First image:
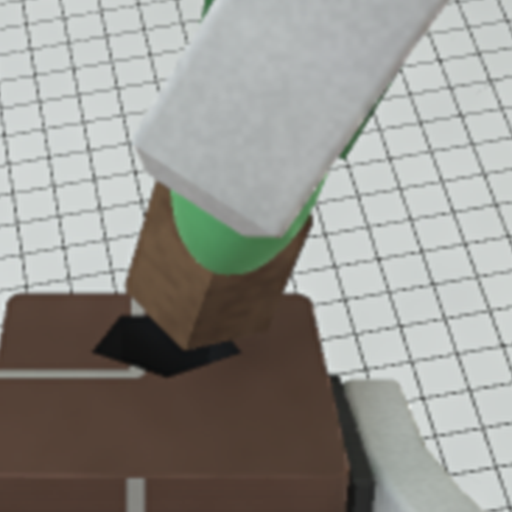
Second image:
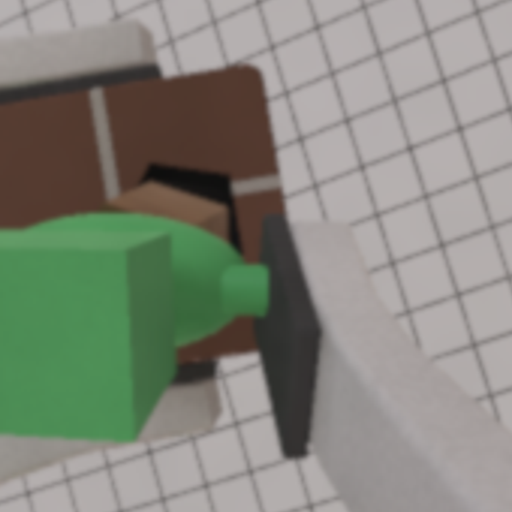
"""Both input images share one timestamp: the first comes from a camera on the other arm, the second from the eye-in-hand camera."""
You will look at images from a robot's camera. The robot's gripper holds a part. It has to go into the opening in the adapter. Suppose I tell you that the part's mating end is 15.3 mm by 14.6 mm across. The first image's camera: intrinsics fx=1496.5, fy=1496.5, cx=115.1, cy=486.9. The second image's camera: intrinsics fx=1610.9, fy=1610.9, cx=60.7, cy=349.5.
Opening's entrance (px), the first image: (166, 341)
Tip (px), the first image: (198, 296)
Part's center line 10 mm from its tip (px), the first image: (222, 228)
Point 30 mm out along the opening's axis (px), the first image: (170, 59)
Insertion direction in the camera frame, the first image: [0.01, 0.85, 0.53]
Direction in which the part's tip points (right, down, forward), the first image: [-0.19, 0.56, 0.81]
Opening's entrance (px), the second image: (181, 223)
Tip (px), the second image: (176, 246)
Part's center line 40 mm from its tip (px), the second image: (43, 320)
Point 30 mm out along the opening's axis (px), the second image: (193, 189)
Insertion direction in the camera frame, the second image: [0.03, 0.04, 1.00]
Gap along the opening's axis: 5.9 mm
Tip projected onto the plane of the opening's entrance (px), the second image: (174, 251)
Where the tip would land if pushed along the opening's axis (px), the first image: (197, 347)

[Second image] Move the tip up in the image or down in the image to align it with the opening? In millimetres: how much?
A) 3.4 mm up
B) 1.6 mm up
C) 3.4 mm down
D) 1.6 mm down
A

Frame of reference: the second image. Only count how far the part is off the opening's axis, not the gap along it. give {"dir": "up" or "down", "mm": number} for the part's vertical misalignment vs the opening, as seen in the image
{"dir": "down", "mm": 3.4}

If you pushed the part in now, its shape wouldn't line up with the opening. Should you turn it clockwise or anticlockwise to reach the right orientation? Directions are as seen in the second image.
Turn it anticlockwise.

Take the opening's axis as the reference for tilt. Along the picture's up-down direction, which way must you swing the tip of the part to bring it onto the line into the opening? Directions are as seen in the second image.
Downward

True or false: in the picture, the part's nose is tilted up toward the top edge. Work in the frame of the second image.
True

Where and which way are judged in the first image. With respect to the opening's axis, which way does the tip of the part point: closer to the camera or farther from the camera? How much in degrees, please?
Farther, 23 degrees

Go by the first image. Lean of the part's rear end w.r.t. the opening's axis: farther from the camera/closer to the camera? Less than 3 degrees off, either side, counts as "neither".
Closer

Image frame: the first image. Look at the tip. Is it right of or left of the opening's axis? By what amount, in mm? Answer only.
Right, 3.3 mm

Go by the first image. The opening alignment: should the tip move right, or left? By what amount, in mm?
Left, 3.3 mm

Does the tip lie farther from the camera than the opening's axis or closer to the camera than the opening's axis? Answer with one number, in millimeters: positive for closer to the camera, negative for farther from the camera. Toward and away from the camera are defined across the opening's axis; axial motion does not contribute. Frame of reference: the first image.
1.3
